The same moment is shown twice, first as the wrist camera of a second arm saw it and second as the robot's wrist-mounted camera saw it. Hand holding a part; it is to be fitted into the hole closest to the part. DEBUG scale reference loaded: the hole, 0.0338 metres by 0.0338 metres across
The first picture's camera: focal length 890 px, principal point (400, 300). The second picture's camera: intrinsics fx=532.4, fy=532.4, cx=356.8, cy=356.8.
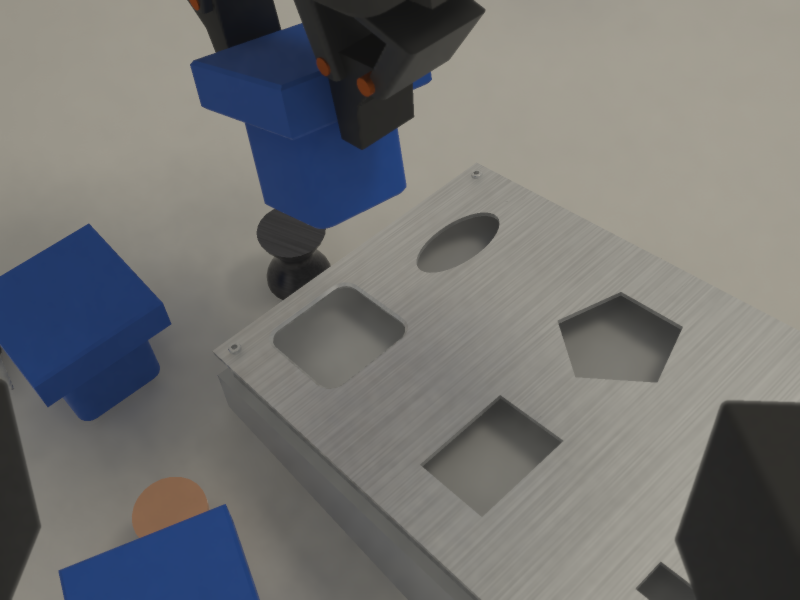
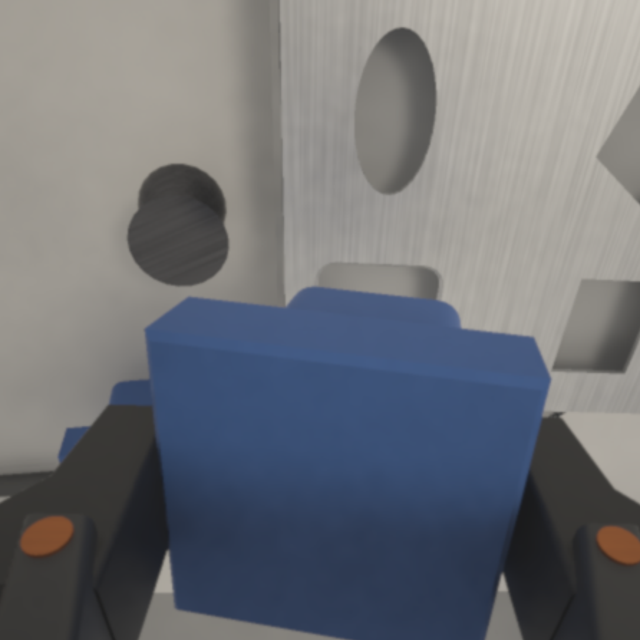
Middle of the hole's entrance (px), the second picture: (375, 320)
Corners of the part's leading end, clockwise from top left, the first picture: (263, 203), (345, 166), (409, 189), (323, 231)
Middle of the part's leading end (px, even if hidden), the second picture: (370, 368)
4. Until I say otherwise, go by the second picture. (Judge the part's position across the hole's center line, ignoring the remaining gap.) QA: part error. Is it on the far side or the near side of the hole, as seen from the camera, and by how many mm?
Near side, 15.4 mm
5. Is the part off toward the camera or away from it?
toward
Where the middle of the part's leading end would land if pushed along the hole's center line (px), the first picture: (362, 299)
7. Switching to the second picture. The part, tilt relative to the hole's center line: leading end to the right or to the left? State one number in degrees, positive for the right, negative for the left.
+9
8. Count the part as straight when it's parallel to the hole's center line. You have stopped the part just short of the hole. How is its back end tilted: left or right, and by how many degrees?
Left, 9°
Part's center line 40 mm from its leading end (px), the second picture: (335, 495)
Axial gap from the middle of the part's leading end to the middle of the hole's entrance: 44.2 mm
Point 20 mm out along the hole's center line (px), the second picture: (380, 360)
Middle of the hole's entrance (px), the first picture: (337, 332)
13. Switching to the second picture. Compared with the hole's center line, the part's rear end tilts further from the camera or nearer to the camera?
Nearer
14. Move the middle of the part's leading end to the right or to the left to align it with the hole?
Right
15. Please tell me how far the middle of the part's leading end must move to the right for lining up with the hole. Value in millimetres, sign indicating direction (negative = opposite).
+2.5
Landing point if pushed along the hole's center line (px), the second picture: (362, 273)
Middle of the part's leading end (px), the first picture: (335, 196)
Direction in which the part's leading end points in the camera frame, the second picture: [0.14, -0.41, 0.90]
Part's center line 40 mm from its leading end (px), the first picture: (308, 63)
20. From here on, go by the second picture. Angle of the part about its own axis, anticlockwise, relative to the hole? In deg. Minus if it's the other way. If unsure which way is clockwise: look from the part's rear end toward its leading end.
0
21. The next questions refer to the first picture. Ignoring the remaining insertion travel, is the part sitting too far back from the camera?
Yes.
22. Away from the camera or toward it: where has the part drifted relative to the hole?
Away from it
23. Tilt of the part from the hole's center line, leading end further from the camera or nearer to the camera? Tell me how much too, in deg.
Nearer, 14°
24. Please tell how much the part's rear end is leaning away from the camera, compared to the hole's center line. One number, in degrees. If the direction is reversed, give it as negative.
+14
